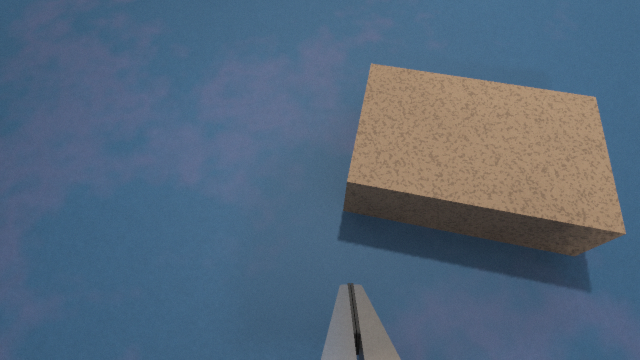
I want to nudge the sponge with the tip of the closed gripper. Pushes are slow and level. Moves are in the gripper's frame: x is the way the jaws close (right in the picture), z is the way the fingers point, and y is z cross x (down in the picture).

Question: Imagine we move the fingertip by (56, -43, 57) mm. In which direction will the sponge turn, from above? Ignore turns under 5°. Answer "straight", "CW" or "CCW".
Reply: CW
